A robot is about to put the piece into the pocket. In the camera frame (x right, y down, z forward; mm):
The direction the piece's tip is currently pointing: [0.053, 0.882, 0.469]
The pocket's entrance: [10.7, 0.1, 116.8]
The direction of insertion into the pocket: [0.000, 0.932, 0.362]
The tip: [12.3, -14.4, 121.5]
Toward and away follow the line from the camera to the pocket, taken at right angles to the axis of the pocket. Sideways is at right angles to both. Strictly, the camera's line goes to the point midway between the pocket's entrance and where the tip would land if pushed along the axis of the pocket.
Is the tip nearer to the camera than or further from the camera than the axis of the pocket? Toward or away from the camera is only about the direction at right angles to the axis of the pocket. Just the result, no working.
Further

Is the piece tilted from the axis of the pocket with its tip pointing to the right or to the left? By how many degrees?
2 degrees right

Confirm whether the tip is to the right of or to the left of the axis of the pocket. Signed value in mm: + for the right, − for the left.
0.6

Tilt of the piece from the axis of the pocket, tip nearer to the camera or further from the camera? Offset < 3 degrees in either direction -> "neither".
Further
